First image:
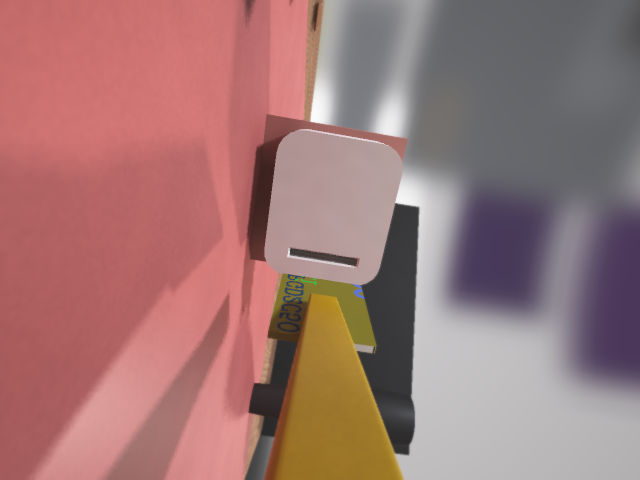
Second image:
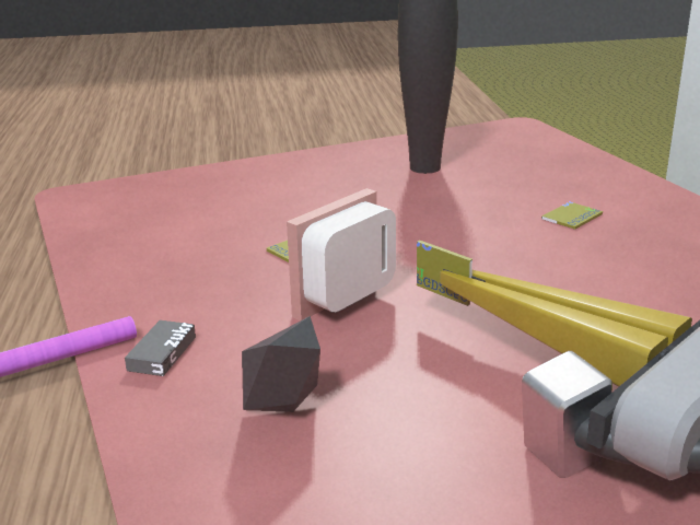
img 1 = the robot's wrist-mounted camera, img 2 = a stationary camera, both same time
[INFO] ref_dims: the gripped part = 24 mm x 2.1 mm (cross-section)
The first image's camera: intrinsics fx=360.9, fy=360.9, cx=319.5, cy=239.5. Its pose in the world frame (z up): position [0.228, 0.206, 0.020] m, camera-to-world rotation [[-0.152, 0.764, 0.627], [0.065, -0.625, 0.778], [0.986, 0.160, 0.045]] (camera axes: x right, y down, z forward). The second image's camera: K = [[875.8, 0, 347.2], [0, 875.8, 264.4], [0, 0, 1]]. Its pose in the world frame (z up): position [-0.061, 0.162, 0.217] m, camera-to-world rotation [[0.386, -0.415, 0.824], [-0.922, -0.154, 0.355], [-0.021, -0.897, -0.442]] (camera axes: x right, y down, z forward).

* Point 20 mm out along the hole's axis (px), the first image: [323, 281]

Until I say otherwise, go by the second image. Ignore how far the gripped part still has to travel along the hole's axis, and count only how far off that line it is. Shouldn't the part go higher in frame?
Yes

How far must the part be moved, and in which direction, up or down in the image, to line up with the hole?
1.0 mm up
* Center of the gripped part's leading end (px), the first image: [321, 282]
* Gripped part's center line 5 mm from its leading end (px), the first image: [321, 289]
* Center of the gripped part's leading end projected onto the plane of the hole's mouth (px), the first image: [321, 255]
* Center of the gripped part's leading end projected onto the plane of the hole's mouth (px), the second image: [383, 250]
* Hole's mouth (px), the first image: [323, 257]
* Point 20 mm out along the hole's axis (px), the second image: [415, 259]
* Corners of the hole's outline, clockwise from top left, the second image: [382, 226], [386, 225], [386, 269], [382, 271]

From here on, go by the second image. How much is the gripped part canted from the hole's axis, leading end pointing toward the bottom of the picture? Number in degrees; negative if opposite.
0
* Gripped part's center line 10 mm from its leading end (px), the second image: [433, 269]
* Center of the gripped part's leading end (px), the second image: [417, 263]

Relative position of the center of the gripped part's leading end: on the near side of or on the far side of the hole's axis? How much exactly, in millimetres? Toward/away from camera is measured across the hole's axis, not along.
0.1 mm to the near side
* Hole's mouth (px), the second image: [384, 248]
